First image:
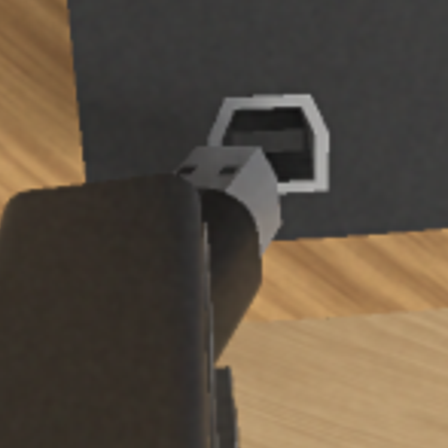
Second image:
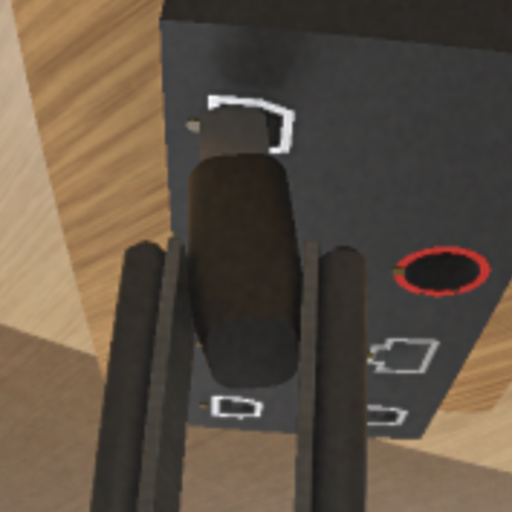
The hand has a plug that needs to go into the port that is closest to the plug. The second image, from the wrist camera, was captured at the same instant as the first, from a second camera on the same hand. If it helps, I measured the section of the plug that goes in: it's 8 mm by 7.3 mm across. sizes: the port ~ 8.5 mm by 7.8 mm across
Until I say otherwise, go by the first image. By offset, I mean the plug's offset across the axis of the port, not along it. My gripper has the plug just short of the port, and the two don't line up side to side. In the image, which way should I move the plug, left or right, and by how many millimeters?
Right, 3.3 mm
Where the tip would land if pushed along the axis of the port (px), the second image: (237, 109)
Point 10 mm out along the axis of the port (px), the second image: (243, 196)
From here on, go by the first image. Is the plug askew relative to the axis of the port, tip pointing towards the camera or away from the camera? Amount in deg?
7.6° away
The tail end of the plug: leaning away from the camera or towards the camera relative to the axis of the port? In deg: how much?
7.6° towards
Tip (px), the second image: (234, 134)
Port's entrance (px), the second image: (250, 128)
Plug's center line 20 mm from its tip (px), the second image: (243, 248)
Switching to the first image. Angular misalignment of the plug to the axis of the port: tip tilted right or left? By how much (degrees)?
17.3° right
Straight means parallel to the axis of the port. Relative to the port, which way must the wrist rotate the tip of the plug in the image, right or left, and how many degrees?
Left, 17.3 degrees
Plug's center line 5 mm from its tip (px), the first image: (215, 208)
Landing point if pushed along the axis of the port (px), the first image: (233, 163)
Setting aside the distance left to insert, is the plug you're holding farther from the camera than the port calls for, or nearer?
Farther
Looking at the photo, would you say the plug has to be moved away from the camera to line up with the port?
No
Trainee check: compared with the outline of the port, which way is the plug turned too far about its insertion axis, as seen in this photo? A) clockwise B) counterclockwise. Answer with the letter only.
B
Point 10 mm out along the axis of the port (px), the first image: (274, 204)
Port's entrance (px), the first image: (268, 145)
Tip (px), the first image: (233, 184)
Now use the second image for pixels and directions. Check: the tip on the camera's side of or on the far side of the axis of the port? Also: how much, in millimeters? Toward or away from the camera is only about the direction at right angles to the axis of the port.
3.2 mm to the camera's side
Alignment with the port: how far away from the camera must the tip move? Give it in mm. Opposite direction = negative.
+3.2
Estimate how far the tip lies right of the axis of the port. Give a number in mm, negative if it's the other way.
-1.7
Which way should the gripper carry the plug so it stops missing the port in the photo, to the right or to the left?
It should carry it to the right.
